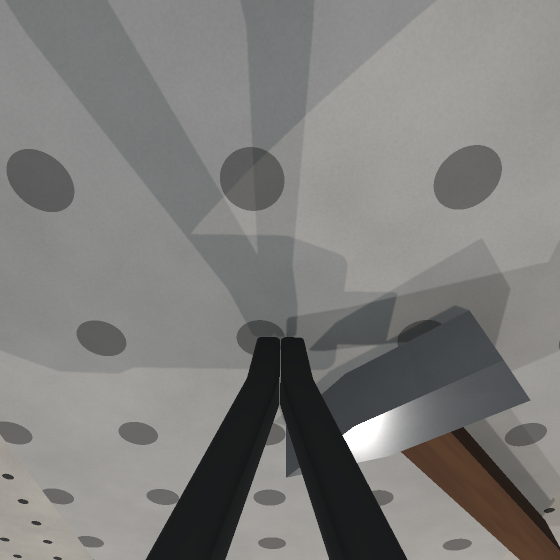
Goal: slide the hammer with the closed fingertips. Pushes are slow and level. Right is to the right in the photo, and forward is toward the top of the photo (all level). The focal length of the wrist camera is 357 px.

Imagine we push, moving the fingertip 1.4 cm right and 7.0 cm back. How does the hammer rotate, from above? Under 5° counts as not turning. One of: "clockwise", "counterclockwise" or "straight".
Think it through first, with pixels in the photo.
The push goes from [280, 354] to [310, 465].
In the photo, it goes mostly down.
The center of mass is at [411, 410]. Projected to the push's height, it's at [409, 402].
The push's line passes left of the center of mass.
Pushing down, left of the center of mass, turns it counterclockwise.
Answer: counterclockwise
